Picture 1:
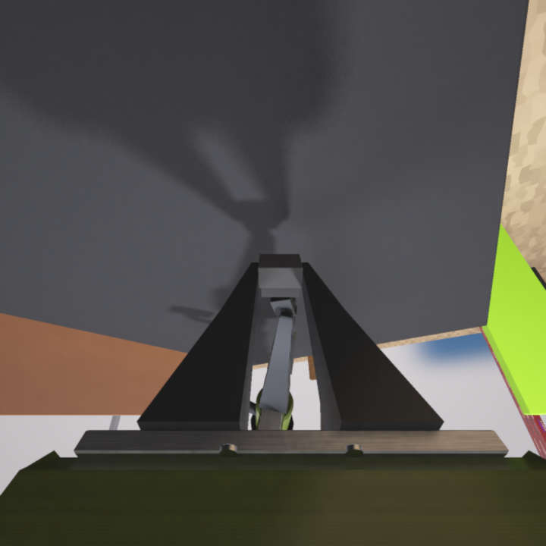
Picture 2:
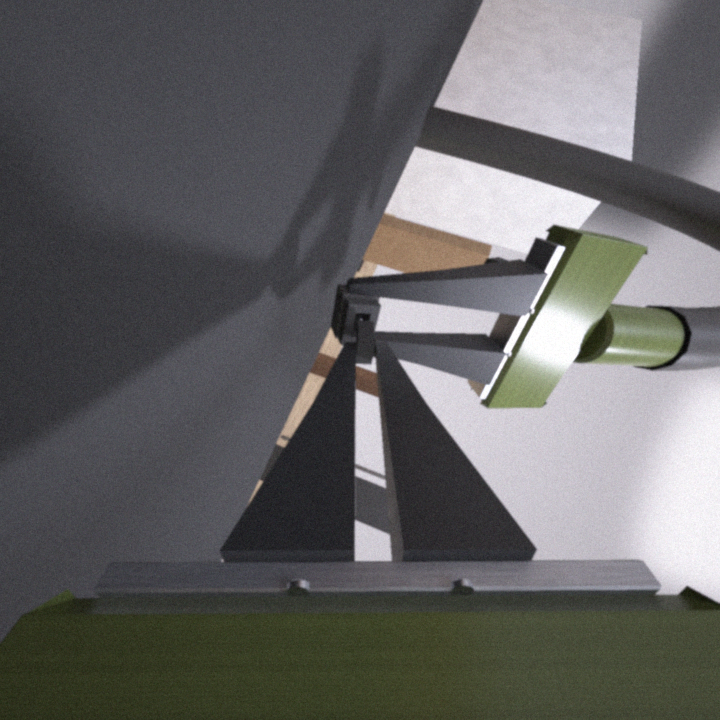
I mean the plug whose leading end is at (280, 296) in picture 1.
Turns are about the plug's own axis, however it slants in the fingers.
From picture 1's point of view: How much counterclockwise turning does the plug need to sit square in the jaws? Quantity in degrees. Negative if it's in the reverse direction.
-5
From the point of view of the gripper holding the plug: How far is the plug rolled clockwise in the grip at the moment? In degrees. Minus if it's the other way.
5
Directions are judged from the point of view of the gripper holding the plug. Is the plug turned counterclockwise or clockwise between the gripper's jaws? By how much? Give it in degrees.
Clockwise, 5°
